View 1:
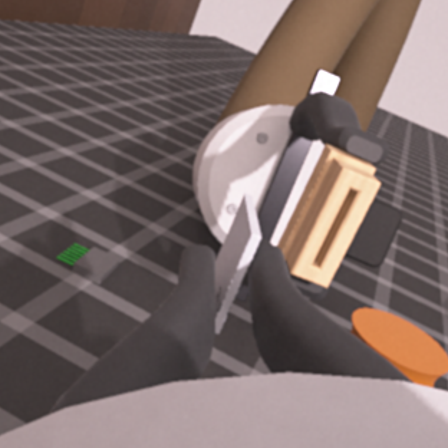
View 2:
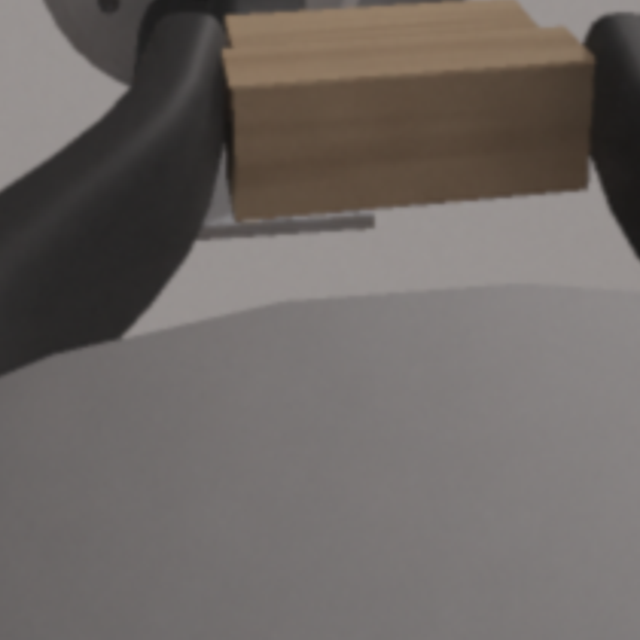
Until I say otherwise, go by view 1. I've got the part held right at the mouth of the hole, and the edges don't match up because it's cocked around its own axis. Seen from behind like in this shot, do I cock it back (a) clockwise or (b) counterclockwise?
a
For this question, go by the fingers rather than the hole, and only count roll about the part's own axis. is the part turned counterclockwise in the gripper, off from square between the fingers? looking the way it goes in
no
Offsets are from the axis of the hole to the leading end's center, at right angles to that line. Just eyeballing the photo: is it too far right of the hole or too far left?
It's too far left.
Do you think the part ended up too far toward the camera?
Yes
